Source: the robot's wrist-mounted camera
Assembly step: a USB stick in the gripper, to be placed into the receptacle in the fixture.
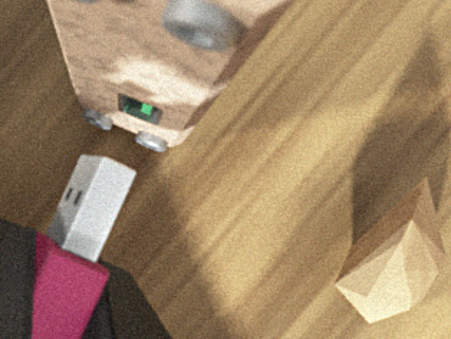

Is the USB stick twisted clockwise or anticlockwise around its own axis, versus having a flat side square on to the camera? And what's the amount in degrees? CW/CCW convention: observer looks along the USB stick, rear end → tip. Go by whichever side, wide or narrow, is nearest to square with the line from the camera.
Clockwise, 15°
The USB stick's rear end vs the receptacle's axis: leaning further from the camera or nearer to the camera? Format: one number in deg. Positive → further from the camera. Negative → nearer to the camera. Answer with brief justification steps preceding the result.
Tip at x=107, y=161
20 mm back along its center line: x=42, y=305
If it were straight, that would be at x=45, y=307
The difference has a component of 0.2 px further from the camera
At about 1.27 px/mm, that's 0.2 / 1.27 = 0.2 mm
Its rear end leans asin(0.2 / 20) = 1° that way, so its tip points nearer to the camera
=> 1
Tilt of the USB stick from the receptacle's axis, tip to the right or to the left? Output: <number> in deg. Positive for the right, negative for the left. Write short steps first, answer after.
Tip at x=107, y=161
20 mm back along its center line: x=42, y=305
If it were straight, that would be at x=45, y=307
The difference has a component of 3.2 px to the left
At about 7.9 px/mm, that's 3.2 / 7.9 = 0.4 mm
Its rear end leans asin(0.4 / 20) = 1° that way, so its tip points to the right
=> 1
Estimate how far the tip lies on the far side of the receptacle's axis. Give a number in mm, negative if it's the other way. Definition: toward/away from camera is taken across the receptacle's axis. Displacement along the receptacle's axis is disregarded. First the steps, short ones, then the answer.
Tip at x=107, y=161, receptacle at x=139, y=110
Gap along the axis ≈ 10.2 mm
Pushed straight in, it lands at x=139, y=86
Its miss has a component of 21.5 px nearer to the camera
Scale that way ≈ 1.44 px/mm
Offset = 21.5 / 1.44 = 14.9 mm
=> -14.9
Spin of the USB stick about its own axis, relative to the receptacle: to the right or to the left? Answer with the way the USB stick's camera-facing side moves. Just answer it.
Right
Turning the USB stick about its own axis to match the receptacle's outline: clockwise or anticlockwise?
Anticlockwise
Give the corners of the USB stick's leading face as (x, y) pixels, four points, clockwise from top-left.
x=81, y=153, x=104, y=155, x=138, y=171, x=110, y=167
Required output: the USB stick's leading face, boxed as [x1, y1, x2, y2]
[81, 153, 138, 171]
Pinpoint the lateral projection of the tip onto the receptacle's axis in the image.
x=112, y=173
